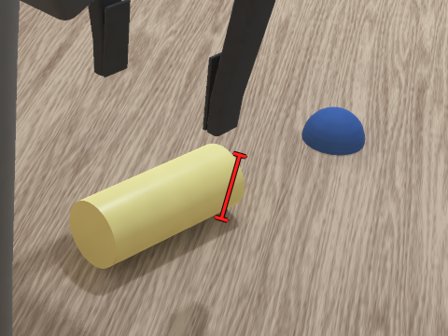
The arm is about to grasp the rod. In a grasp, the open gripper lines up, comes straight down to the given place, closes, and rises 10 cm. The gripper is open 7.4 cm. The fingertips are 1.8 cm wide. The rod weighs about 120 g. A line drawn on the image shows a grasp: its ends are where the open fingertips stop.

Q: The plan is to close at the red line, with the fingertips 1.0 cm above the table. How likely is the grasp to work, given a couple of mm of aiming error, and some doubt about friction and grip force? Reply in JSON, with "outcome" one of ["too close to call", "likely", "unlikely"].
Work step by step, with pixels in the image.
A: Open fingertips: [221, 218] and [239, 155]
Way in: a finger hits the rod at [209, 186].
Answer: {"outcome": "unlikely"}
